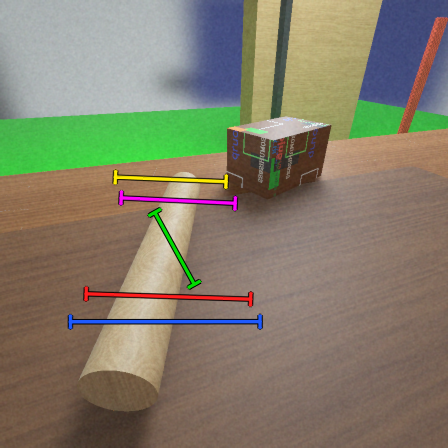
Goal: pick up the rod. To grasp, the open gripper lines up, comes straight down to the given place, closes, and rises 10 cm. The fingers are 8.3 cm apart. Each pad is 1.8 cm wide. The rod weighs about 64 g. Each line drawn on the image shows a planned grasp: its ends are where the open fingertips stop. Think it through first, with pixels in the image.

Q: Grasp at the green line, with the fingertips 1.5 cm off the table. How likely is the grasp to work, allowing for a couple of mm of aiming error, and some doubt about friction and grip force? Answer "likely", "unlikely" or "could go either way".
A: Open fingertips: (154, 212) and (194, 284)
Way in: a finger hits the rod at (164, 197).
Answer: unlikely
